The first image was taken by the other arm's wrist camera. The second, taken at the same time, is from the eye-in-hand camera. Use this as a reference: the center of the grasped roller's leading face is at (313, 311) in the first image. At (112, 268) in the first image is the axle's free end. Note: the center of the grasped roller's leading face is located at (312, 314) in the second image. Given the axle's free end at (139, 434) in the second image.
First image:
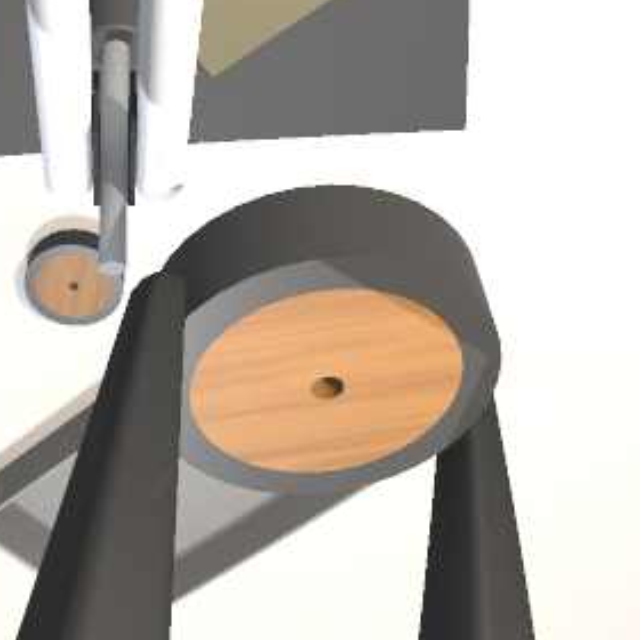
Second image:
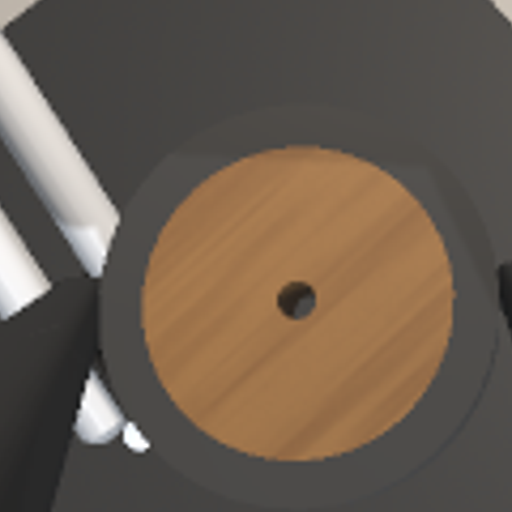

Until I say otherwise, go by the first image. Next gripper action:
Tilt the grasped roller's rear end 3.4 degrees left and 18.5 degrees to the far side, pivoting on its leading end. Move the grasped roller 28.6 mm left and 0.8 mm to the far side. Then slide it straight on.
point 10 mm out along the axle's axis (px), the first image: (111, 331)
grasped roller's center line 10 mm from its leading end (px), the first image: (323, 364)
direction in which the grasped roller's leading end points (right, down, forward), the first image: [-0.02, -0.70, 0.71]
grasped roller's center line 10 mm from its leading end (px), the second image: (301, 304)
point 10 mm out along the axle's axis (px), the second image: (131, 455)
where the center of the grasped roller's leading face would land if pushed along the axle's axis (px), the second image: (311, 302)
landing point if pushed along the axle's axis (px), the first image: (310, 261)
